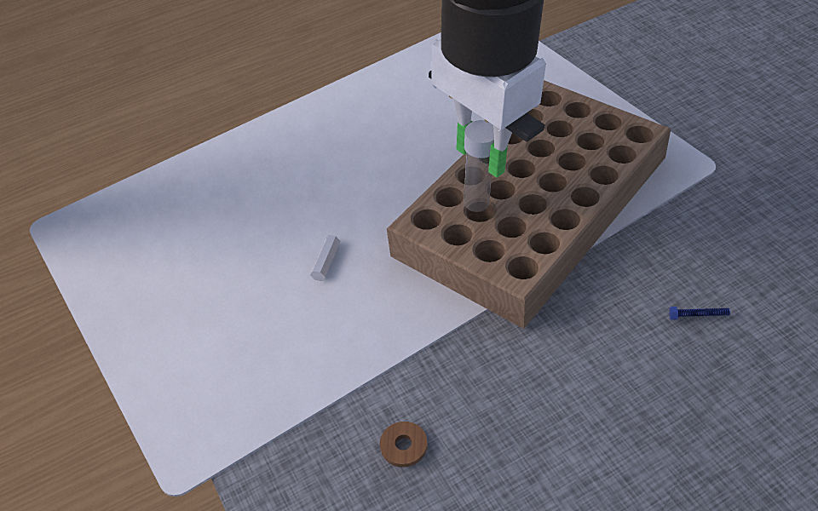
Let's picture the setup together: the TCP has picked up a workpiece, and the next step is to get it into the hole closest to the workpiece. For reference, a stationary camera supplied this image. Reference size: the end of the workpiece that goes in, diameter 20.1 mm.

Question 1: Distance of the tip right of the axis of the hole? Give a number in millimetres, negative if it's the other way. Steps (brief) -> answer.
Tip at (476, 203), hole at (480, 210)
Gap along the axis ≈ 10.5 mm
Pushed straight in, it lands at (476, 212)
Its miss has a component of 3.5 px left
Scale that way ≈ 1.26 px/mm
Offset = 3.5 / 1.26 = 2.8 mm
=> -2.8

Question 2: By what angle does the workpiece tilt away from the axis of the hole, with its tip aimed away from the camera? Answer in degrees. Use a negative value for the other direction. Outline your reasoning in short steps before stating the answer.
Tip at (476, 203)
50 mm back along its center line: (479, 157)
If it were straight, that would be at (474, 155)
The difference has a component of 1.4 px toward the camera
At about 0.91 px/mm, that's 1.4 / 0.91 = 1.5 mm
Its tail end leans asin(1.5 / 50) = 2° that way, so its tip points away from the camera
=> 2

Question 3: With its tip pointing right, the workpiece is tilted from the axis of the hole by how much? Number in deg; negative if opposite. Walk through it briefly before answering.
Tip at (476, 203)
50 mm back along its center line: (479, 157)
If it were straight, that would be at (474, 155)
The difference has a component of 4.8 px right
At about 1.35 px/mm, that's 4.8 / 1.35 = 3.6 mm
Its tail end leans asin(3.6 / 50) = 4° that way, so its tip points left
=> -4

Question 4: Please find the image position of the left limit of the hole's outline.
(465, 210)

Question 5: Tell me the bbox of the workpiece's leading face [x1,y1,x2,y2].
[464, 195, 487, 211]

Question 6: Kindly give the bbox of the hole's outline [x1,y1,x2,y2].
[465, 200, 494, 220]

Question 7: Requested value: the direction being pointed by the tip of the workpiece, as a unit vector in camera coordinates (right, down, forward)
[0.01, 0.64, 0.77]

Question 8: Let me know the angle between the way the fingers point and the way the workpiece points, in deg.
0 deg

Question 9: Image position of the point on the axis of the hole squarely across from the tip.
(479, 200)

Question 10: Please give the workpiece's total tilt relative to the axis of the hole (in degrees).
4 deg
